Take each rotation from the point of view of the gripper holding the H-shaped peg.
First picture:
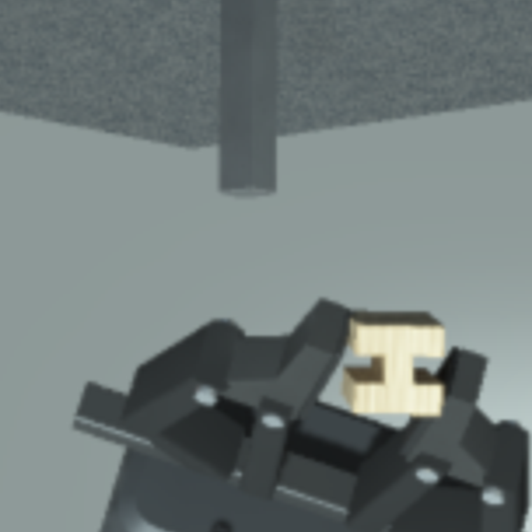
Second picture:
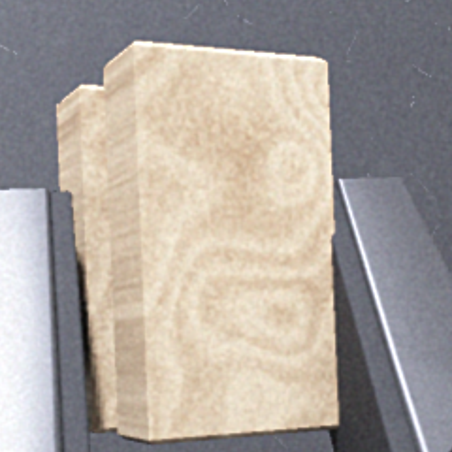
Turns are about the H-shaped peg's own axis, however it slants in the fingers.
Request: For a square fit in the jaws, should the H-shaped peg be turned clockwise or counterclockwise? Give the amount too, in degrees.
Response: Counterclockwise, 18.3°
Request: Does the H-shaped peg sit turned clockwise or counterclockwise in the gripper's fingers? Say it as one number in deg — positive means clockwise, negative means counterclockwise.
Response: 18.3
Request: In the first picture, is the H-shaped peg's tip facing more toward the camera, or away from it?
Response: Toward
